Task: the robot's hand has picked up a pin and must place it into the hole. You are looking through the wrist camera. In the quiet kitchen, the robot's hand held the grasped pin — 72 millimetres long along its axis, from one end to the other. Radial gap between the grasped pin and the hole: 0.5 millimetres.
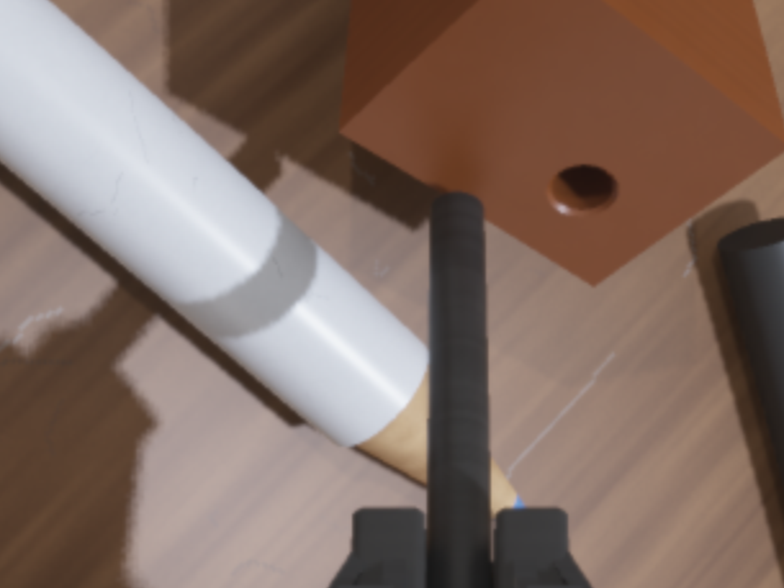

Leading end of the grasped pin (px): (457, 209)
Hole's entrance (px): (582, 190)
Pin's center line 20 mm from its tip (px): (457, 340)
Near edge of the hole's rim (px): (582, 168)
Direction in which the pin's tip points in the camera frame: [-0.01, -0.87, 0.50]
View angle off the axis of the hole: 43 degrees
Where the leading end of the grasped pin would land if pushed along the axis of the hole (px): (457, 194)
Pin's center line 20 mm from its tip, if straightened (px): (456, 338)
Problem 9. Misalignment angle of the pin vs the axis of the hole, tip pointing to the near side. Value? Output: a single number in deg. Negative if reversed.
1
